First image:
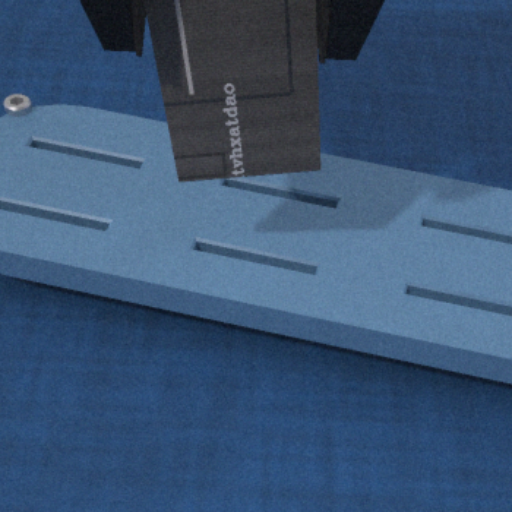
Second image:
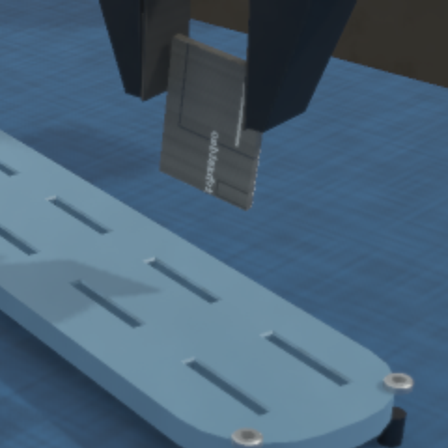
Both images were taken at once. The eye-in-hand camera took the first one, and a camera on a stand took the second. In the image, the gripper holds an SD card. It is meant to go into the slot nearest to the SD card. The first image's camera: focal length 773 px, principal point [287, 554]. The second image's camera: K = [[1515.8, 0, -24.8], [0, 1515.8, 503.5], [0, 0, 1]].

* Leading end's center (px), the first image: [249, 173]
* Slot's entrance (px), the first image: [255, 256]
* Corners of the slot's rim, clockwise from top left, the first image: [196, 239], [317, 264], [314, 273], [192, 247]
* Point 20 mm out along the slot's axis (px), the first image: [257, 160]
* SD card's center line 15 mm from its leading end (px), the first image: [239, 79]
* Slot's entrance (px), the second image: [181, 279]
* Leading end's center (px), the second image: [204, 189]
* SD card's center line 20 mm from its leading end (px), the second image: [214, 106]
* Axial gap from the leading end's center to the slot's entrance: 2.1 cm
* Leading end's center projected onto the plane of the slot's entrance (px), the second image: [199, 274]
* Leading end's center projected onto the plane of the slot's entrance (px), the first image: [248, 272]

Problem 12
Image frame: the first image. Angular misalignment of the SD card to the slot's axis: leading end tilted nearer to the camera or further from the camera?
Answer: Nearer

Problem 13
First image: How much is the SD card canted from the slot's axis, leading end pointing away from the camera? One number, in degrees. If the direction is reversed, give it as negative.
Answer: -4

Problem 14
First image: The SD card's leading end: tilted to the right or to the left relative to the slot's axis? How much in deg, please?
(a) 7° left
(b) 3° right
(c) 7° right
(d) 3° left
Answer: c

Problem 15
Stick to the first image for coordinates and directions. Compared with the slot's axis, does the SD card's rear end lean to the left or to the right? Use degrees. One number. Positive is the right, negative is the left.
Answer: -7

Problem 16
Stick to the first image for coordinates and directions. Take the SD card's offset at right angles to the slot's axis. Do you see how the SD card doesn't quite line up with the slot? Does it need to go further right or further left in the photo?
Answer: It needs to go further right.

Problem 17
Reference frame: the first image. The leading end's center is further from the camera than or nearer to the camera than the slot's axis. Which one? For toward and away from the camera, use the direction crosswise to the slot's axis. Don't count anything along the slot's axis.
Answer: Nearer

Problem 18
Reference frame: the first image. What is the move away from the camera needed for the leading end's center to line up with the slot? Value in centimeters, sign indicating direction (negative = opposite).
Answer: 0.5

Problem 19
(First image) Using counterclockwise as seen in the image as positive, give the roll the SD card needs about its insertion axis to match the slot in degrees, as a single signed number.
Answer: -16

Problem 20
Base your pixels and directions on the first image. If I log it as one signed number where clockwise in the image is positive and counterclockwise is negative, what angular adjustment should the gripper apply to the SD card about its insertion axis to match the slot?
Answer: 16°

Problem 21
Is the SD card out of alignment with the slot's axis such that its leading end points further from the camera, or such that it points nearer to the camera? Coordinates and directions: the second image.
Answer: Further

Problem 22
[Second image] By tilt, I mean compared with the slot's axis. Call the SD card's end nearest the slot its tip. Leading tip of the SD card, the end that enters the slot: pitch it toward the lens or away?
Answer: Toward the lens
